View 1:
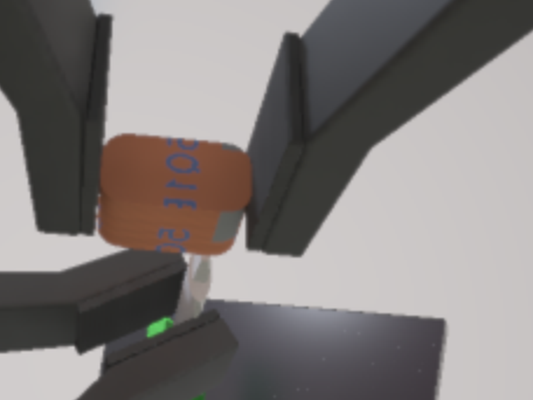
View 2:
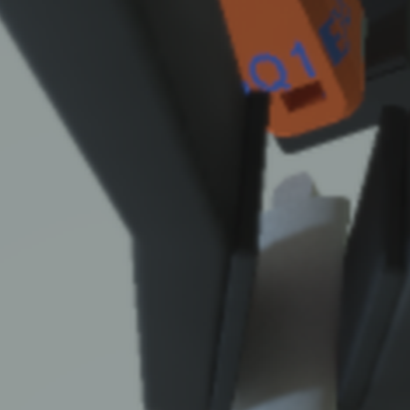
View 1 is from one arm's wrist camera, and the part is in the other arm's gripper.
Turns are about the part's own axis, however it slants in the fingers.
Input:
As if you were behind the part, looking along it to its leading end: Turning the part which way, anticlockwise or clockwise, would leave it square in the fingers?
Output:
clockwise
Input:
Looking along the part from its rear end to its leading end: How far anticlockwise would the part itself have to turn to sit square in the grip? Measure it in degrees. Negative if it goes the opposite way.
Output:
-31
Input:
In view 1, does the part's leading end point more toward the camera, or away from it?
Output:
toward
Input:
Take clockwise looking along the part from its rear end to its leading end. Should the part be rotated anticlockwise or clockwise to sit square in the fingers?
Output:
clockwise
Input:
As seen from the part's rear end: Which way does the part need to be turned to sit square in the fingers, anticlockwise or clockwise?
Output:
clockwise
